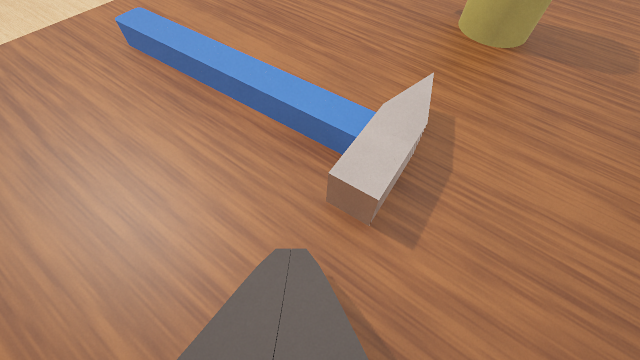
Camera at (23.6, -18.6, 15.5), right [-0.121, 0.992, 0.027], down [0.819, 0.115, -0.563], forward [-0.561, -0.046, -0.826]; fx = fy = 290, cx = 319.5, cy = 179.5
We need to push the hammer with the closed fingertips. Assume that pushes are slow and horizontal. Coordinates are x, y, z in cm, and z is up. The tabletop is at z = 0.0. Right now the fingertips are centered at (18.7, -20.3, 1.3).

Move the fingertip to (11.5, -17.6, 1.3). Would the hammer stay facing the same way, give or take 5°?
Yes

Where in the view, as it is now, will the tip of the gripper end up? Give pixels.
(352, 151)

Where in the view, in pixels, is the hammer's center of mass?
(363, 137)

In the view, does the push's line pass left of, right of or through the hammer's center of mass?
Through it
